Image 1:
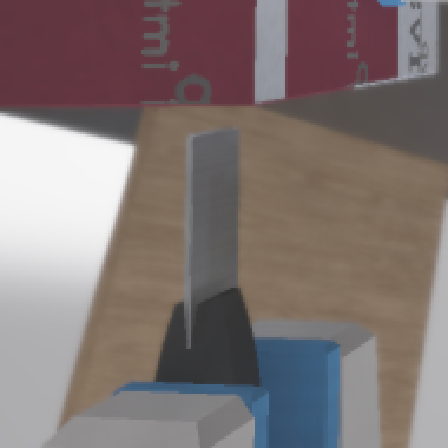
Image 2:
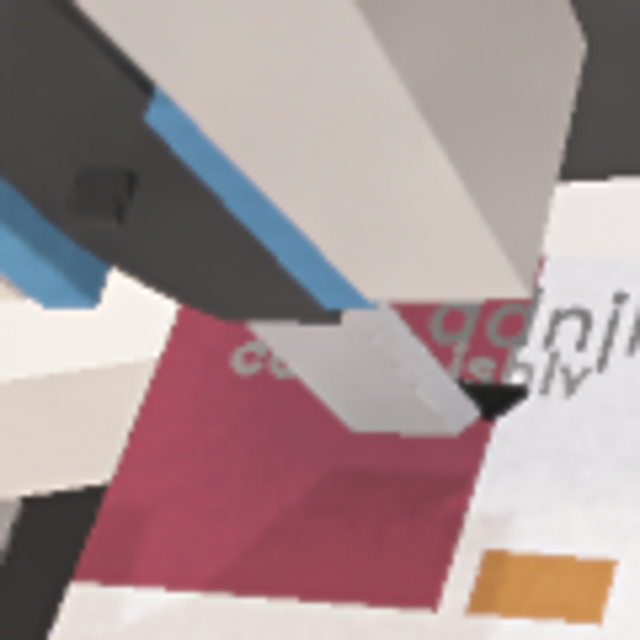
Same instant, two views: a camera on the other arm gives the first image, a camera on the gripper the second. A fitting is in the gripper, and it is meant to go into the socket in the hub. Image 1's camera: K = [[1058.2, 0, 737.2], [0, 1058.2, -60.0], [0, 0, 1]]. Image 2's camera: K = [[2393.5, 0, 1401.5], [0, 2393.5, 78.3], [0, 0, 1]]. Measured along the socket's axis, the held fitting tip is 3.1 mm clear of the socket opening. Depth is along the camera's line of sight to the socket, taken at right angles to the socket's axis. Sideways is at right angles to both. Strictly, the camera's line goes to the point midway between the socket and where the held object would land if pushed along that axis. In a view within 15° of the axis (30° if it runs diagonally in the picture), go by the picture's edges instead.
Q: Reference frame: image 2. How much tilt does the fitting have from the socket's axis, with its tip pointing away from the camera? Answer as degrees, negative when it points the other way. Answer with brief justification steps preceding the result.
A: If it were straight, the fitting would be seen about 33° from end-on
It's seen about 33° from end-on
Its rear end leans 33 - 33 = 0°
Answer: 0

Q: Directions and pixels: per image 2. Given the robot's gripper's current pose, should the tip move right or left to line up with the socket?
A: right

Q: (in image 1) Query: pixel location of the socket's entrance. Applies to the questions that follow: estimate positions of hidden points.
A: (244, 90)

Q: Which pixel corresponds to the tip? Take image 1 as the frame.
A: (210, 131)

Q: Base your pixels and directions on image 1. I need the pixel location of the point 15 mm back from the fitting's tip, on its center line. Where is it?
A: (207, 330)

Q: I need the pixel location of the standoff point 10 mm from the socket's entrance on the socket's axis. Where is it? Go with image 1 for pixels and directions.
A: (241, 222)

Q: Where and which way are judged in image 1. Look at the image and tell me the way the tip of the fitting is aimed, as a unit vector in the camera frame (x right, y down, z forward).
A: [-0.02, -1.00, 0.07]

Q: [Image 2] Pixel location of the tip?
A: (407, 422)

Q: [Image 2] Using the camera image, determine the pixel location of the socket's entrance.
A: (448, 398)

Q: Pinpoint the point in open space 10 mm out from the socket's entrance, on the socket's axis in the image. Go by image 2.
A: (363, 302)

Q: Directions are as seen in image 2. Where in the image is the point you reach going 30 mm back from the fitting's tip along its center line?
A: (74, 59)

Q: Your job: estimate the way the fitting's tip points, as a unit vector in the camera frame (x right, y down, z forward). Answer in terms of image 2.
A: [0.02, 0.53, 0.85]

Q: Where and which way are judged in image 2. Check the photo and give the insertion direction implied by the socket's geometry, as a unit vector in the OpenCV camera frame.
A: [0.02, 0.52, 0.85]

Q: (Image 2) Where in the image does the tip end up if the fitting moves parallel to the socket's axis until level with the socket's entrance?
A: (433, 450)

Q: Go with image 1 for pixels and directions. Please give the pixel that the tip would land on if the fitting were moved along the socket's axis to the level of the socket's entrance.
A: (211, 91)

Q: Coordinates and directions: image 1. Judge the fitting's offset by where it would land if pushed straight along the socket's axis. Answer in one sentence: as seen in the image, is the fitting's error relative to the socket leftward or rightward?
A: Its error is leftward.
